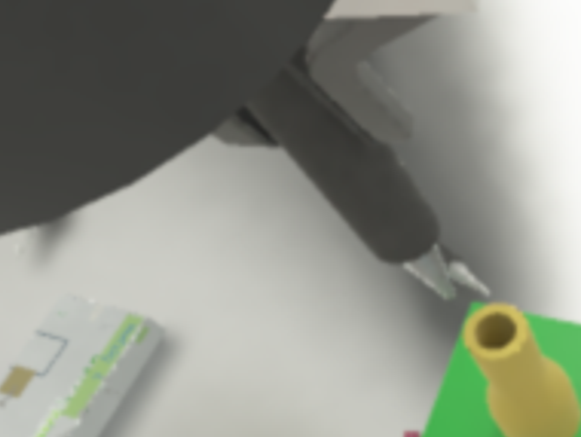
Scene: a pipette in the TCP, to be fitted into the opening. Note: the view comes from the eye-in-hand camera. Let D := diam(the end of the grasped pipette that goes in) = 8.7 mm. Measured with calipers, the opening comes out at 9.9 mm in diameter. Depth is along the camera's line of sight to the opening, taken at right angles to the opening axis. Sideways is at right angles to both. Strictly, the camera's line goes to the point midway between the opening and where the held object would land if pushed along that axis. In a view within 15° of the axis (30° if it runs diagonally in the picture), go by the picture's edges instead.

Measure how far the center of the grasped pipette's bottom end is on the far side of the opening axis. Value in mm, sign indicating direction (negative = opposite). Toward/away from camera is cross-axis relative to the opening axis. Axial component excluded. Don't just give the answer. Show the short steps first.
Tip at [451, 296], opening at [495, 331]
Gap along the axis ≈ 23.5 mm
Pushed straight in, it lands at [479, 343]
Its miss has a component of 4.0 px nearer to the camera
Scale that way ≈ 3.82 px/mm
Offset = 4.0 / 3.82 = 1.0 mm
Final answer: -1.0
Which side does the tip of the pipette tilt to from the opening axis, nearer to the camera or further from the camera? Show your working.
If it were straight, the pipette would be seen about 32° from end-on
It's seen about 35° from end-on
Its upper end leans 35 - 32 = 3° further from the camera, so its tip points nearer to the camera
Final answer: Nearer
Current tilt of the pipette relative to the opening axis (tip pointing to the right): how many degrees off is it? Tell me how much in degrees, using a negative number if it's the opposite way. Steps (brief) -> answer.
Tip at [451, 296]
50 mm back along its center line: [332, 137]
If it were straight, that would be at [356, 138]
The difference has a component of 20.3 px to the left
At about 7.1 px/mm, that's 20.3 / 7.1 = 2.9 mm
Its upper end leans asin(2.9 / 50) = 3° that way, so its tip points to the right
Final answer: 3
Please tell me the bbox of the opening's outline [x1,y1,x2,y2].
[474, 312, 516, 350]
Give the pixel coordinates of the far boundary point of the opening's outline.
[486, 315]
